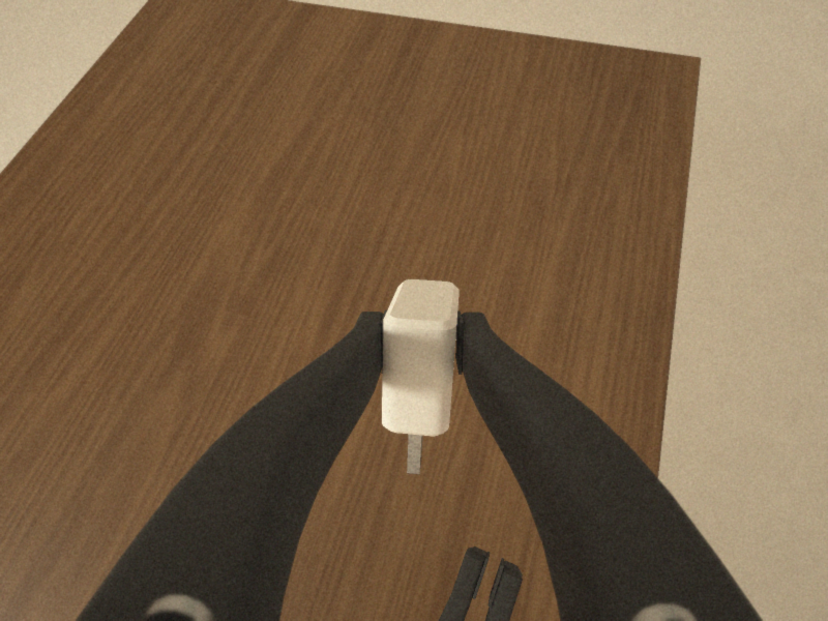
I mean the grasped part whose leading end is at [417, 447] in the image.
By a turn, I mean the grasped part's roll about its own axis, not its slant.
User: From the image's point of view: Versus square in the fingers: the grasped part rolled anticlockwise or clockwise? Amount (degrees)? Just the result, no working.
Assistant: 5 degrees clockwise
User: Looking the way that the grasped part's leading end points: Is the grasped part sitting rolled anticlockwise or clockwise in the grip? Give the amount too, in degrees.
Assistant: 5 degrees clockwise
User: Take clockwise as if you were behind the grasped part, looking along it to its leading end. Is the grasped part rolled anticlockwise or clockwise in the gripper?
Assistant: clockwise
